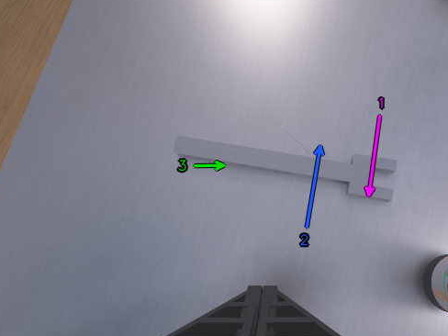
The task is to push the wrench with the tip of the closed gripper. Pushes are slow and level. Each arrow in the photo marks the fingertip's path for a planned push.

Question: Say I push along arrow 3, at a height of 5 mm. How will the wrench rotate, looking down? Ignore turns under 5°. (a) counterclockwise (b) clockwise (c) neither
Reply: c
